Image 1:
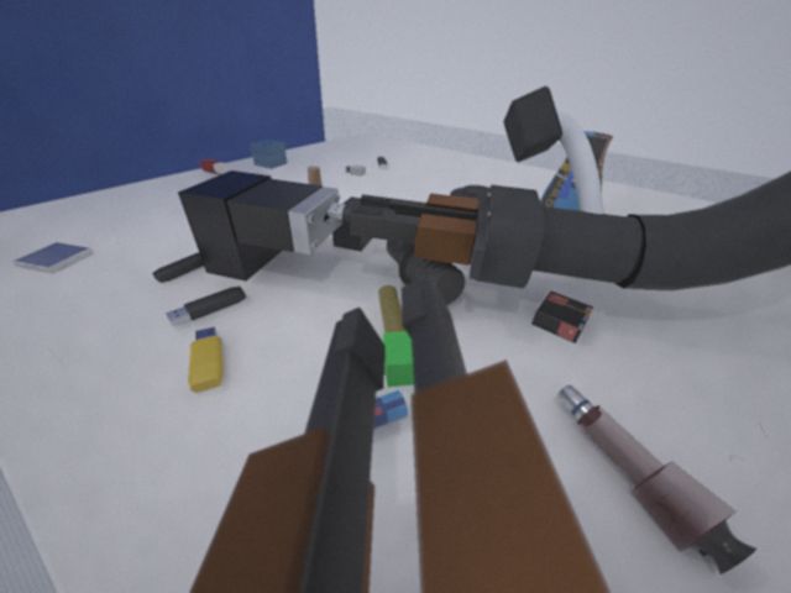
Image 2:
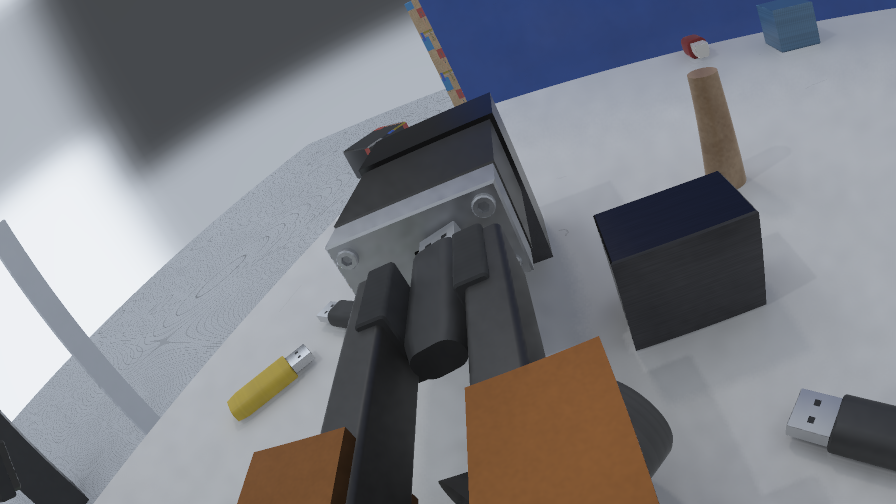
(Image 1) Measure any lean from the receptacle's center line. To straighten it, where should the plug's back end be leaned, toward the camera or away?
It should be leaned toward the camera.
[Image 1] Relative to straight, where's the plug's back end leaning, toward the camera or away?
It's leaning away from the camera.
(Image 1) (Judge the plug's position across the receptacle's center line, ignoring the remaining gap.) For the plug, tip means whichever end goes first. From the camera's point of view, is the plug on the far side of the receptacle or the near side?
The far side
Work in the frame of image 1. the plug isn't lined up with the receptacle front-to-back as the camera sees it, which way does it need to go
forward, toward the camera
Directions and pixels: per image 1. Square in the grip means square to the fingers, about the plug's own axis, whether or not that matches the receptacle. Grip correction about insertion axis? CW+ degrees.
+9.3°
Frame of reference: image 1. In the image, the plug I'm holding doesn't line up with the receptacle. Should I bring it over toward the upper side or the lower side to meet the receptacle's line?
lower
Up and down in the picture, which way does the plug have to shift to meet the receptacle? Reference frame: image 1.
Down
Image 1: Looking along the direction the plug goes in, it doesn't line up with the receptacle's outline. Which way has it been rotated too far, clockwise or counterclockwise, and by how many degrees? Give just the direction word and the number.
counterclockwise 11.2
